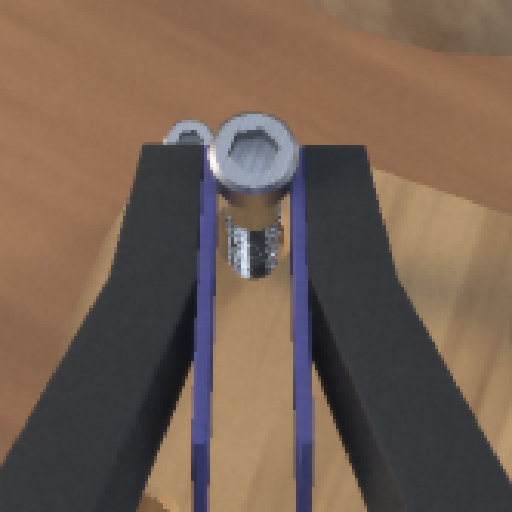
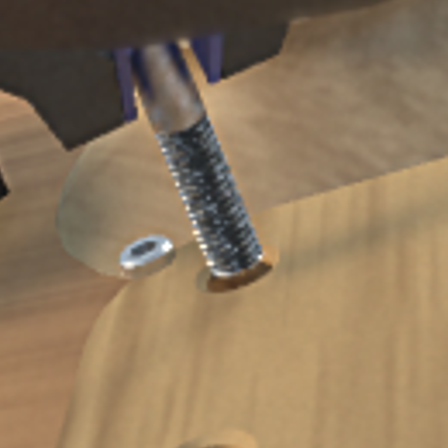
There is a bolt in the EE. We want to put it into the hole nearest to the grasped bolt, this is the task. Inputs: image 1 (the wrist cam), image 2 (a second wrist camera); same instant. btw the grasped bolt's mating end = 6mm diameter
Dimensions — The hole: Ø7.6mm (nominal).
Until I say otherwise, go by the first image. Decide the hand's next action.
Shift the bolt 3.8 mm away from the camera. Then slide it straight in.
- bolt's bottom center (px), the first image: (253, 257)
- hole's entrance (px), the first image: (253, 232)
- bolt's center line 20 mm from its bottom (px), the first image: (253, 198)
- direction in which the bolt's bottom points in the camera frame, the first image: [-0.01, 0.39, 0.92]
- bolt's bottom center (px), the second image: (238, 263)
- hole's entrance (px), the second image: (236, 268)
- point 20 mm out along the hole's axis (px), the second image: (172, 104)
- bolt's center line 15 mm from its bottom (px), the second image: (187, 139)
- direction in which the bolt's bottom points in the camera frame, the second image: [0.37, 0.81, 0.45]
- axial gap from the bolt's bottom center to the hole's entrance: 2.2 mm
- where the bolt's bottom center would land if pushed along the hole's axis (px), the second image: (245, 281)
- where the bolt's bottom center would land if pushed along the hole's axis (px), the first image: (253, 262)
